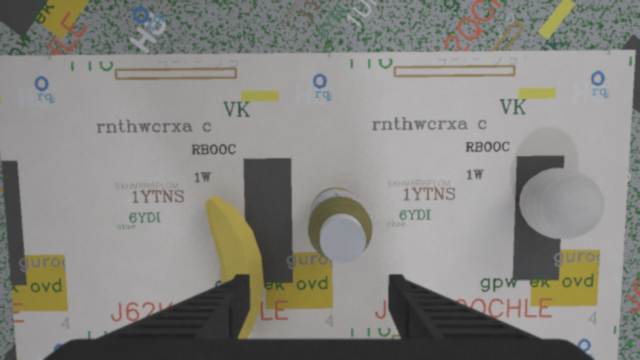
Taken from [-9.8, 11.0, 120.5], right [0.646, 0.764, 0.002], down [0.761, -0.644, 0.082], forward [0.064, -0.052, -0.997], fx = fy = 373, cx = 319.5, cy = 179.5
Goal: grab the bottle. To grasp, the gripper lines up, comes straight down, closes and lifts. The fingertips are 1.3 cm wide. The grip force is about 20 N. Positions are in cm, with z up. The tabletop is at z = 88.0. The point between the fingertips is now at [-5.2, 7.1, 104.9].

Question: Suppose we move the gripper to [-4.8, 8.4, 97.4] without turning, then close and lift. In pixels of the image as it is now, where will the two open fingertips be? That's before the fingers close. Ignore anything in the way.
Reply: [292, 238] and [386, 238]

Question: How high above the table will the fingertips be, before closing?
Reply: 9.4 cm

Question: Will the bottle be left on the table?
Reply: No

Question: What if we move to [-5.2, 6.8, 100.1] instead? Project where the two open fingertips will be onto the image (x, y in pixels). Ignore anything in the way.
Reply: [262, 262] and [368, 262]

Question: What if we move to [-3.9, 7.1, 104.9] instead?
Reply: [270, 315] and [407, 315]
